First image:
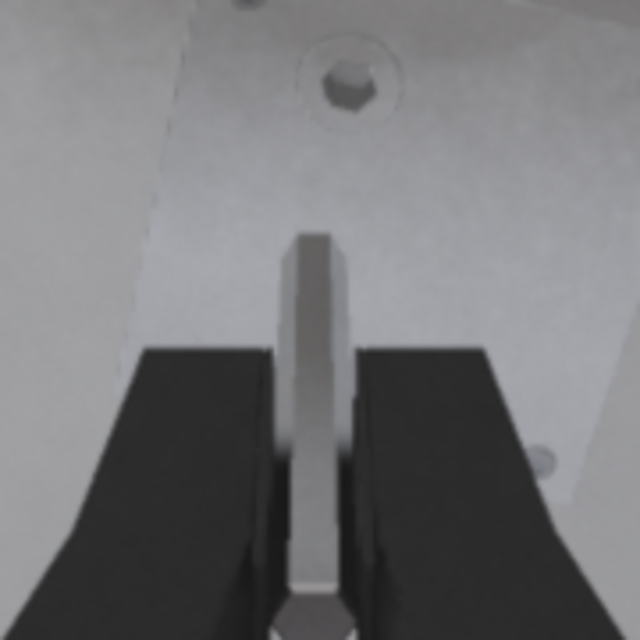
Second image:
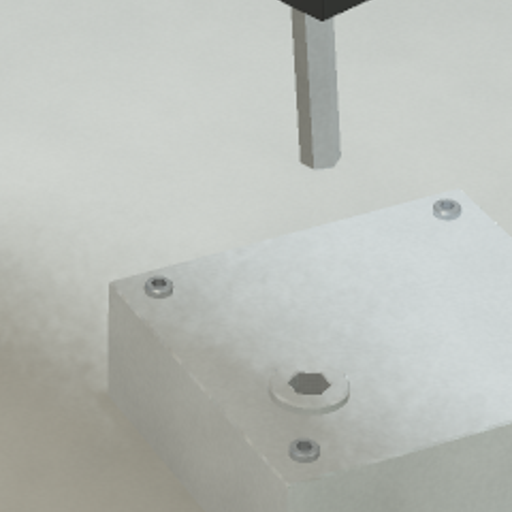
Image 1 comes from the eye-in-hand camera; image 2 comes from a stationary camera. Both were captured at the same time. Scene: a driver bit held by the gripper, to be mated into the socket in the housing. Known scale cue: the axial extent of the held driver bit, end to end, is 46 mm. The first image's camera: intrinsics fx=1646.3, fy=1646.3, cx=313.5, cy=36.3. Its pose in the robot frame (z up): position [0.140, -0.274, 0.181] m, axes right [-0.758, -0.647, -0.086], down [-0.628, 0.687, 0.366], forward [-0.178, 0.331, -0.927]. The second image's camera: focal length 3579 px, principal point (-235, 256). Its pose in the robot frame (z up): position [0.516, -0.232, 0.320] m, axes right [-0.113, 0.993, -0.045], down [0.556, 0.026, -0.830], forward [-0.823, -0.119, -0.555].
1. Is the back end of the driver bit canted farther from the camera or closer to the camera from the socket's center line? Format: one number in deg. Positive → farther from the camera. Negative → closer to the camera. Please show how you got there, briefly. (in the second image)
Leading end at (320, 161)
20 mm back along its center line: (313, 30)
If it were straight, that would be at (327, 33)
The difference has a component of 2.6 px farther from the camera
At about 3.83 px/mm, that's 2.6 / 3.83 = 0.7 mm
Its back end leans asin(0.7 / 20) = 2° that way, so its leading end points closer to the camera
=> 2

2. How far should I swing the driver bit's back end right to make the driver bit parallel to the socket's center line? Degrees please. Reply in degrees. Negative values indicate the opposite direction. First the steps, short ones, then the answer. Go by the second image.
Leading end at (320, 161)
20 mm back along its center line: (313, 30)
If it were straight, that would be at (327, 33)
The difference has a component of 13.7 px left
At about 7.67 px/mm, that's 13.7 / 7.67 = 1.8 mm
Its back end leans asin(1.8 / 20) = 5° that way, so its leading end points right
=> 5

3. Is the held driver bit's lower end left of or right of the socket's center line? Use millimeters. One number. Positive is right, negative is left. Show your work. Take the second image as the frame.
Leading end at (320, 161), socket at (309, 382)
Gap along the axis ≈ 37.2 mm
Pushed straight in, it lands at (309, 385)
Its miss has a component of 0.6 px right
Scale that way ≈ 7.19 px/mm
Offset = 0.6 / 7.19 = 0.1 mm
=> 0.1

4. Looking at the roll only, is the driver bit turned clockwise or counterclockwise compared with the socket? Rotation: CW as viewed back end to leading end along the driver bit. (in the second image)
counterclockwise
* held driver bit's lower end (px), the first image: (313, 257)
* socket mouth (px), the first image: (349, 87)
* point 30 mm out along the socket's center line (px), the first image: (326, 221)
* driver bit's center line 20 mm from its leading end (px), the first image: (313, 382)
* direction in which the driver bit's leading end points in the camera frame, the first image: [0.00, -0.33, 0.95]
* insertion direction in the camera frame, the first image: [0.09, -0.37, 0.93]
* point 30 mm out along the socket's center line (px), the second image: (318, 203)
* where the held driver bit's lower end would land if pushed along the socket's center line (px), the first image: (344, 84)
